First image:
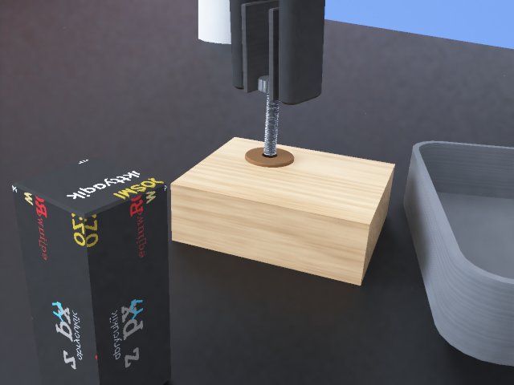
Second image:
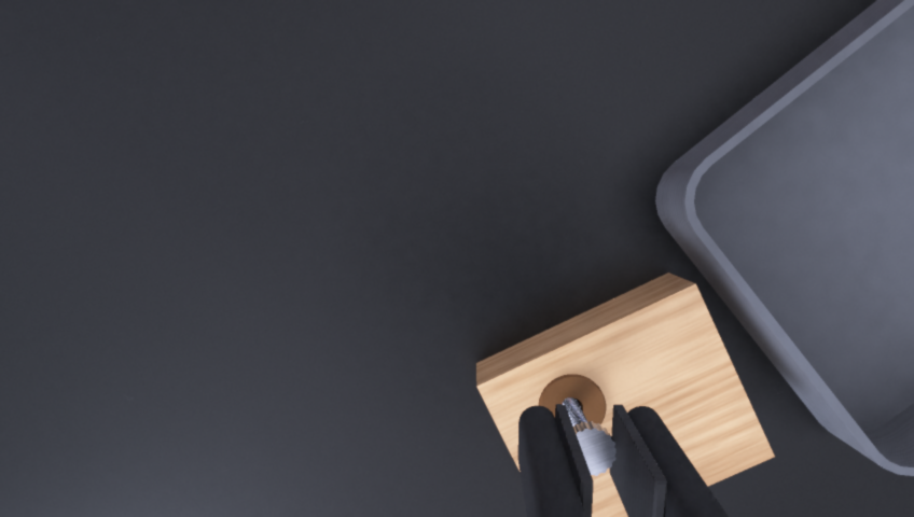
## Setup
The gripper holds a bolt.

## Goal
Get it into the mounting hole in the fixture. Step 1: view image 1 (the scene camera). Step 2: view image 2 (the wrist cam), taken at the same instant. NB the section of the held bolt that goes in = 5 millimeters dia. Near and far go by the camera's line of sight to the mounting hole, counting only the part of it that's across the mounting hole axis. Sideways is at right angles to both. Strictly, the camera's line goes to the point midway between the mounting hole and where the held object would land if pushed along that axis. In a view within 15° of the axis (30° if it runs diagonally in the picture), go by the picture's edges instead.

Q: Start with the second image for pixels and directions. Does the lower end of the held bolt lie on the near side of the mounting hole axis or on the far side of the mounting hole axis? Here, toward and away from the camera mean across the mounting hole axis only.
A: Near side

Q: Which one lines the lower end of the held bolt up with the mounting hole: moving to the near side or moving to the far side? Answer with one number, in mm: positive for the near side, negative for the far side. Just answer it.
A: -1

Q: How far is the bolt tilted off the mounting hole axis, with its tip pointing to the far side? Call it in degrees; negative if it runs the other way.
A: 0
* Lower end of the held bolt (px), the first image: (269, 153)
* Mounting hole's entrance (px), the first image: (269, 155)
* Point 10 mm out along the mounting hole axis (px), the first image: (271, 130)
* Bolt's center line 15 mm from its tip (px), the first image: (272, 117)
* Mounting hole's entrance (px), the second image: (572, 408)
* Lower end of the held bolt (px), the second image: (569, 405)
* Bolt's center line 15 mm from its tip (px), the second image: (579, 426)
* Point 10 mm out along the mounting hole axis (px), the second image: (579, 422)
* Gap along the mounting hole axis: 0 mm
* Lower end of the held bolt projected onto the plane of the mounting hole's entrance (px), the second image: (569, 405)
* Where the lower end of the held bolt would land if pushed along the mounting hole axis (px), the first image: (269, 154)

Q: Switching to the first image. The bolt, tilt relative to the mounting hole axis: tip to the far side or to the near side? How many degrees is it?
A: 0°

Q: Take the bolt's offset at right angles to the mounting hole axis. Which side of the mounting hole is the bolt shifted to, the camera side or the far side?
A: The far side, 1 mm.

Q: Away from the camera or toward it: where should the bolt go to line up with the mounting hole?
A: Toward it
